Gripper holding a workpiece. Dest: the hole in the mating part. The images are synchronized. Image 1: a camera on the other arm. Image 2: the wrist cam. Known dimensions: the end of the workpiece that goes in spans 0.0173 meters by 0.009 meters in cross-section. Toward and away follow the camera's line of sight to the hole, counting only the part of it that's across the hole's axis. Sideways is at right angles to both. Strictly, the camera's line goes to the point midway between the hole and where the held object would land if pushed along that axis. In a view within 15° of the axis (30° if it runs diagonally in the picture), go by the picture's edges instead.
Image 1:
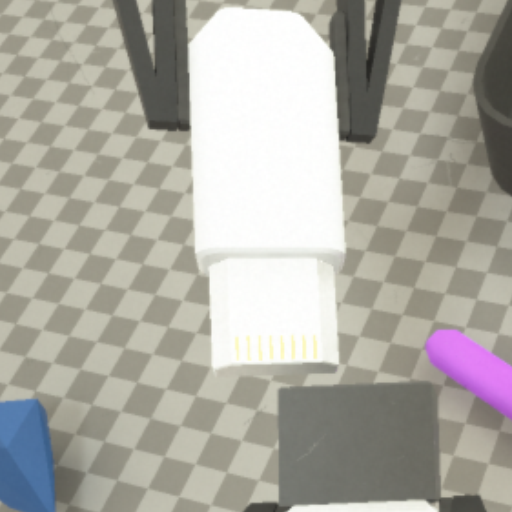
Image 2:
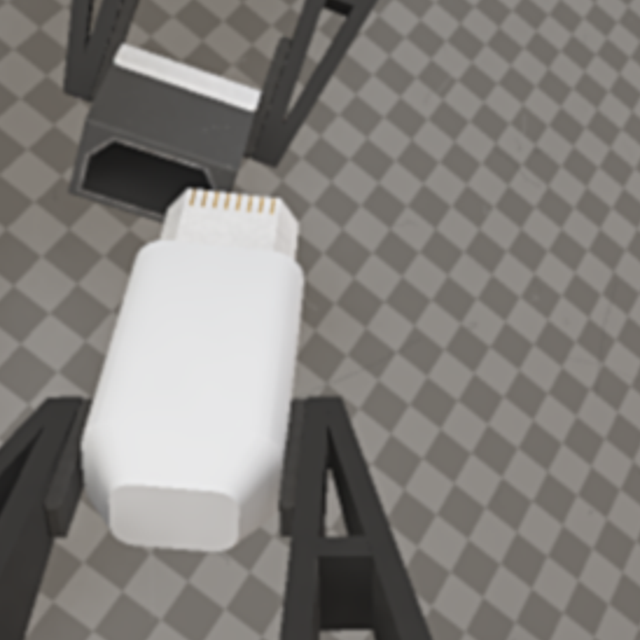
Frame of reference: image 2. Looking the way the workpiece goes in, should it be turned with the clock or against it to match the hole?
With it

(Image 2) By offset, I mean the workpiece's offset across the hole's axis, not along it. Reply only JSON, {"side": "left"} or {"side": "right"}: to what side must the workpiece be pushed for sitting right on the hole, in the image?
{"side": "left"}

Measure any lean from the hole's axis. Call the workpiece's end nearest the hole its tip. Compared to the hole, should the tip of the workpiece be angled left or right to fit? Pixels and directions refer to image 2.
Right.

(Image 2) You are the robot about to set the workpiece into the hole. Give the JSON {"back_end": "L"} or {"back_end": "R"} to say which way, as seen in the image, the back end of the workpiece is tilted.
{"back_end": "R"}

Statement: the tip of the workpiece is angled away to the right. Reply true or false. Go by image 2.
false
